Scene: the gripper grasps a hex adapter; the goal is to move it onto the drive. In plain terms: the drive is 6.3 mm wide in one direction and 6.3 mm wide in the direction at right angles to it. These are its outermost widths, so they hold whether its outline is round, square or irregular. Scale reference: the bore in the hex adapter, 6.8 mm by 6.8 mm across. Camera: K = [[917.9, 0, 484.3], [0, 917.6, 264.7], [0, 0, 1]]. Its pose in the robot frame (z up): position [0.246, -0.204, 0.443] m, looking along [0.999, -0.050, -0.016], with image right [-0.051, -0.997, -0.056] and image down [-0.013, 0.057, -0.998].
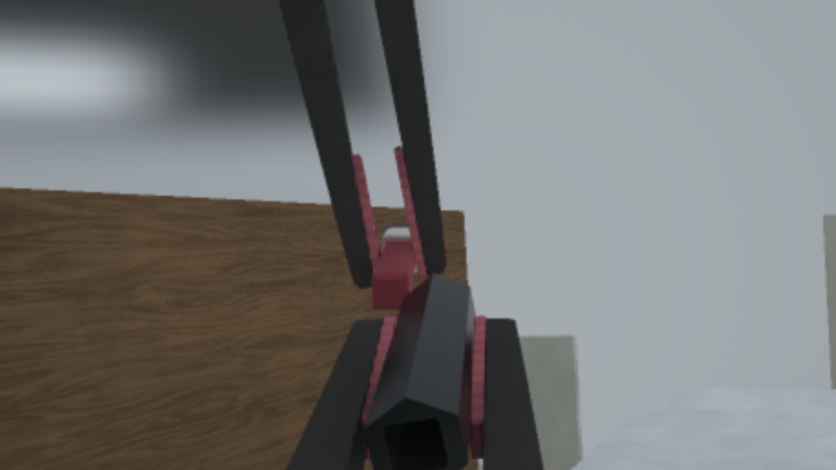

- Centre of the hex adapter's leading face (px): (440, 309)
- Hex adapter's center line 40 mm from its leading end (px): (422, 414)
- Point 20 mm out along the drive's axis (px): (384, 314)
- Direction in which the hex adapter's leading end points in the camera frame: [0.01, -0.29, 0.96]
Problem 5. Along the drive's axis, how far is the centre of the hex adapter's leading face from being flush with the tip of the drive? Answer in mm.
Can't tell exactly when looking along the axis: about 0 to 12 mm. A look from the side would settle it.
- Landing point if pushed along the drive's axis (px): (440, 307)
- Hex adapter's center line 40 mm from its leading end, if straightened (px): (443, 367)
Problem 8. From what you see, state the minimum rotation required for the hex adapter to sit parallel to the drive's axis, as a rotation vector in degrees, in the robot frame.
[-1, 9, 4]
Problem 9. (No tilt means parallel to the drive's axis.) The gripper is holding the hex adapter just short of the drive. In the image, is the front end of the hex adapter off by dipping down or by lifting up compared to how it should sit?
up
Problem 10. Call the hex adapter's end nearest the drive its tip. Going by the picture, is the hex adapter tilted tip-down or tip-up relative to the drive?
tip-up
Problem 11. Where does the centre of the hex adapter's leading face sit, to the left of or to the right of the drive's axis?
Right
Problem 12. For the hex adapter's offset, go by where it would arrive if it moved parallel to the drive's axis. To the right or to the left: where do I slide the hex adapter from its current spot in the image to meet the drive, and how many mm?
To the left, 9 mm
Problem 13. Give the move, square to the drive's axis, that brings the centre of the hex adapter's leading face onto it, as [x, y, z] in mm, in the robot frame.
[-0.4, 8.4, 3.1]
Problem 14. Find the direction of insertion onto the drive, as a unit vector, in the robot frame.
[0.99, 0.00, 0.12]
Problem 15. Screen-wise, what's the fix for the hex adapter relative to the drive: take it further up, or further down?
Take it further up on the screen.
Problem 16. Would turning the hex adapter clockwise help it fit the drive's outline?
Yes.
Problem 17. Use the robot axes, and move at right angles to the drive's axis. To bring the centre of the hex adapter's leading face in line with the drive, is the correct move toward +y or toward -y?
+y
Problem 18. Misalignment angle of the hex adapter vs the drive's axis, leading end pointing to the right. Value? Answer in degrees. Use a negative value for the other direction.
+4
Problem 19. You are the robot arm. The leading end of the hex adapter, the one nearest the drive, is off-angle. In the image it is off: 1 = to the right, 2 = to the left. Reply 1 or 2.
1
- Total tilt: 10°
